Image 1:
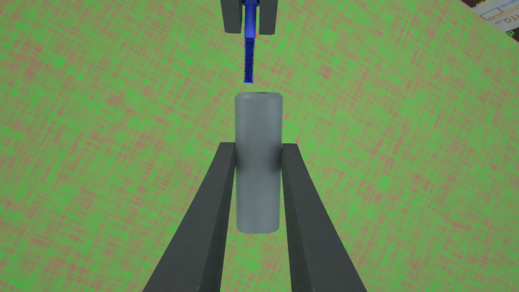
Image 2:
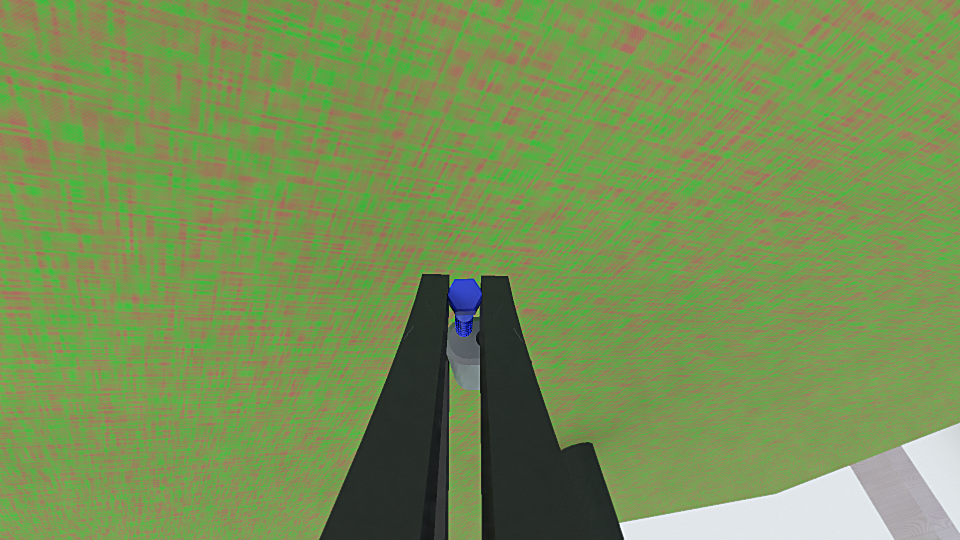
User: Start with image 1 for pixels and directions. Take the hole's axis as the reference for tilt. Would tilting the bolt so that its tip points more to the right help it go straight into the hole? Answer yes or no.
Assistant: yes
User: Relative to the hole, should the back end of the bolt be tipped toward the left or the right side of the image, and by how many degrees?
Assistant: Toward the left side, 2.0 degrees
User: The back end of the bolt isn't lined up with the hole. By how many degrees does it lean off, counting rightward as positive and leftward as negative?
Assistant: +2.0°
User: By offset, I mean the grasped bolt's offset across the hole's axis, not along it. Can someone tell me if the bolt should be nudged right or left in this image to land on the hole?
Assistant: It should be nudged right.
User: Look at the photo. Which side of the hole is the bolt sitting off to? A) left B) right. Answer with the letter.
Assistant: A
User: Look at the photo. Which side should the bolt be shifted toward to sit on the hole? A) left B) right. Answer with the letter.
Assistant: B
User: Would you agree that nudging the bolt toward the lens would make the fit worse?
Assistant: No
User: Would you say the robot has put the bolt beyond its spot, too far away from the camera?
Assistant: Yes
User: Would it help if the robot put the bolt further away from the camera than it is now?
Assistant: No
